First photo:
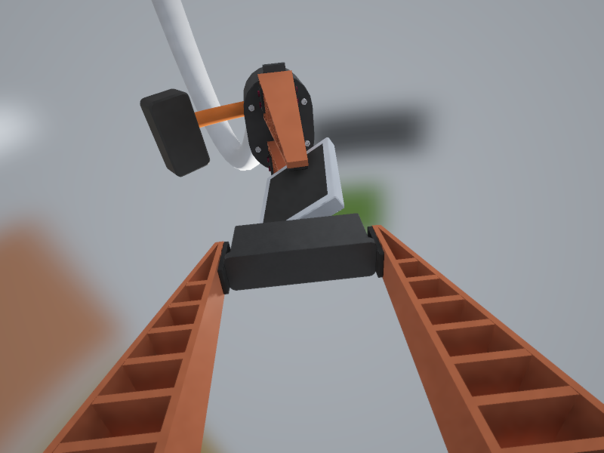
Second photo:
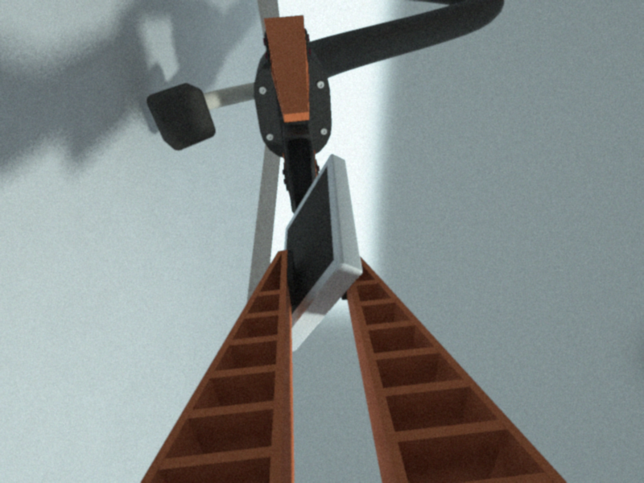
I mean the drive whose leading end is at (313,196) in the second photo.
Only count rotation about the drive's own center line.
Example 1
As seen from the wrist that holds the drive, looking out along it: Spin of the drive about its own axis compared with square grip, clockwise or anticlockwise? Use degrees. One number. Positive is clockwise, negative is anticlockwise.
32
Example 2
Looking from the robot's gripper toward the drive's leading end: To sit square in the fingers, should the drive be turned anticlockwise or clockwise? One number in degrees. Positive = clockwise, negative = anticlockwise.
-32
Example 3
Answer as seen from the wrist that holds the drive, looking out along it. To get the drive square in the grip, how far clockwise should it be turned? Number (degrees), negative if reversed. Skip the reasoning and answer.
-32
